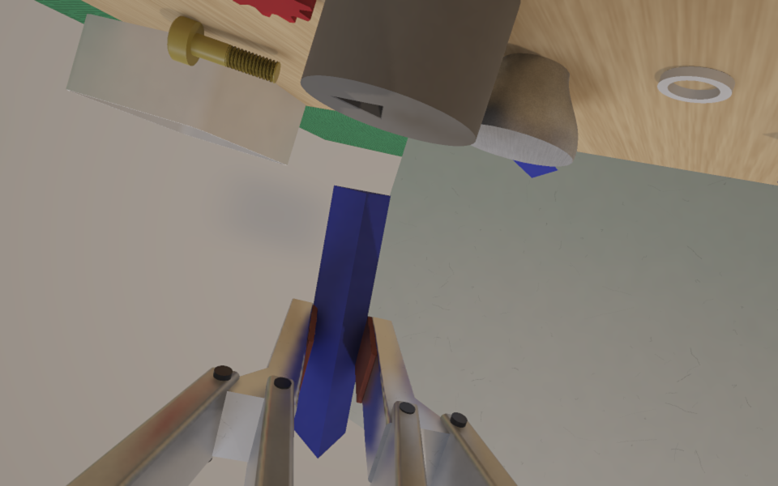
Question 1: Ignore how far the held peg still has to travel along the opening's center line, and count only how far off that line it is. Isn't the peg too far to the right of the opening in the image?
Yes
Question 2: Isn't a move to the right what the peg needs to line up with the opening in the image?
No
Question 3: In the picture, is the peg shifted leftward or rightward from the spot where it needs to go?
It's shifted rightward.
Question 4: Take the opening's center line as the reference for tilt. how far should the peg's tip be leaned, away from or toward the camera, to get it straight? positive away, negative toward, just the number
+5°
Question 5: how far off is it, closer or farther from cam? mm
closer, 17 mm
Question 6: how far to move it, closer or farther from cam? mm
farther, 17 mm
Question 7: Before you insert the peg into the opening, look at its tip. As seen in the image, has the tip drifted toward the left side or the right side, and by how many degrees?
The left side, 7 degrees
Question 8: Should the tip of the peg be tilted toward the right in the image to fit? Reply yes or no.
yes
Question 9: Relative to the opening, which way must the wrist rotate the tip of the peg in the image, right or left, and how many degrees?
Right, 7 degrees
